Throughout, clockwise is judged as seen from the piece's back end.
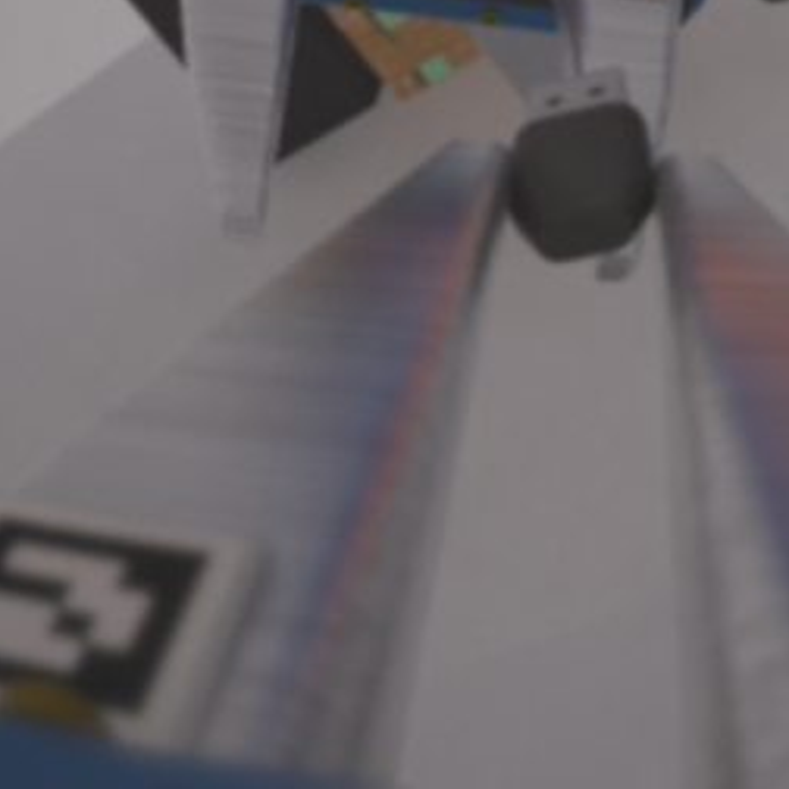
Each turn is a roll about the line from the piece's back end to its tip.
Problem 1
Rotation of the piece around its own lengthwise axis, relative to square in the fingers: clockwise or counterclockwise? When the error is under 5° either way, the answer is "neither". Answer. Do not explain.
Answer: Counterclockwise
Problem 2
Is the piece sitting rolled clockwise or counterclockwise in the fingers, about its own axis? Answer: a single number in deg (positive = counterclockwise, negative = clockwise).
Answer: +18.1
